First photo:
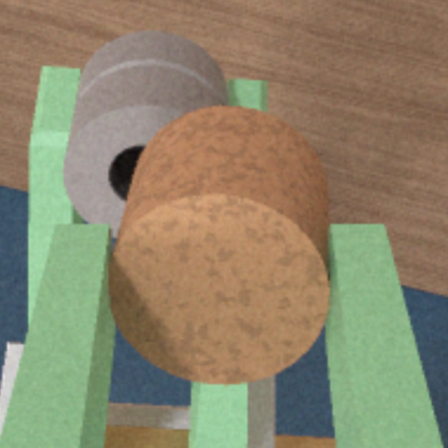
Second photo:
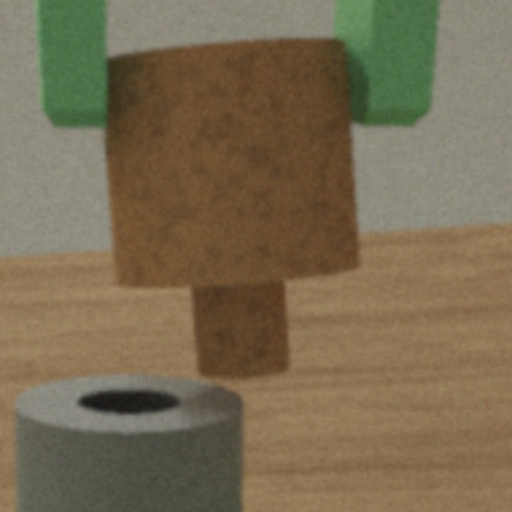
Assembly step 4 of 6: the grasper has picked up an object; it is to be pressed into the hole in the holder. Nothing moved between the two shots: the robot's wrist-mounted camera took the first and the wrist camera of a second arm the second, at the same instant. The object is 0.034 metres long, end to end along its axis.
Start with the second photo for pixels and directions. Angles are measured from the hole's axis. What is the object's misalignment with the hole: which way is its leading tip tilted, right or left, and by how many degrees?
Right, 5 degrees
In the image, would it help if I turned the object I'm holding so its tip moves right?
No
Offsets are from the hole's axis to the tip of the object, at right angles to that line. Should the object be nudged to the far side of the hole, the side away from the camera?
No
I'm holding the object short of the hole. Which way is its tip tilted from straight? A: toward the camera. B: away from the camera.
A
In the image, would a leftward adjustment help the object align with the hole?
Yes
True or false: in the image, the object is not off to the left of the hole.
True
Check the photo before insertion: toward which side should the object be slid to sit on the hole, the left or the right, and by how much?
The left, 12.1 mm
